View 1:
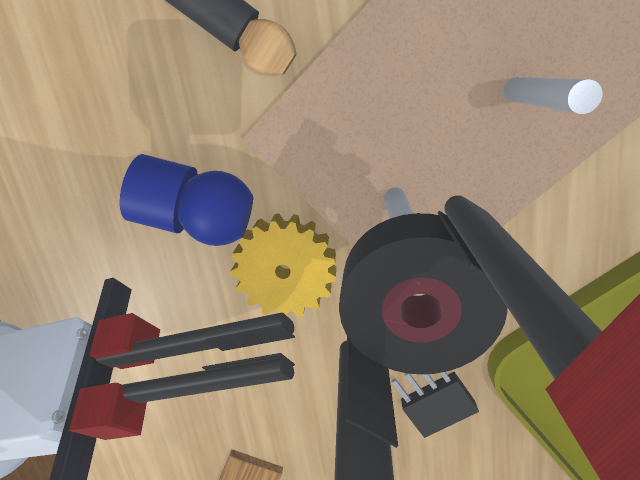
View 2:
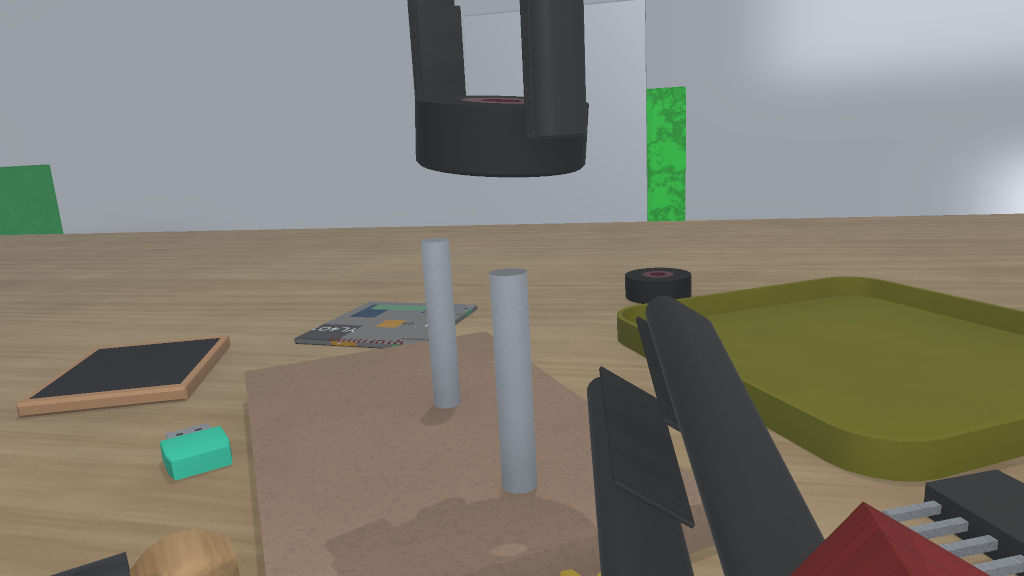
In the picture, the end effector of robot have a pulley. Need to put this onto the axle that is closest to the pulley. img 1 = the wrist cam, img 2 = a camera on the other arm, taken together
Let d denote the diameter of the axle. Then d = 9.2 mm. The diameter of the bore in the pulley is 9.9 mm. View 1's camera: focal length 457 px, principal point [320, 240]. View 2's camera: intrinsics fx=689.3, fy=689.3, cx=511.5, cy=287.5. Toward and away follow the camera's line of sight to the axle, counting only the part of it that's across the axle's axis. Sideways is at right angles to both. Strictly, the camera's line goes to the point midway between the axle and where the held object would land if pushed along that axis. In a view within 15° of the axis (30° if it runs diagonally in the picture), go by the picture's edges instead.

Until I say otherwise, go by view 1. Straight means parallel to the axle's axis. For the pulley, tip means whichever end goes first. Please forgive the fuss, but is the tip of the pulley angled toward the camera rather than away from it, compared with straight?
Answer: Yes
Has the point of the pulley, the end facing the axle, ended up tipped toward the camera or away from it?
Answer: Toward the camera
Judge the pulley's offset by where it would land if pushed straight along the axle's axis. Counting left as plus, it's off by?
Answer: 1.8 mm
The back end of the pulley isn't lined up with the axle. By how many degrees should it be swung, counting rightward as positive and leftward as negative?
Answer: +6°
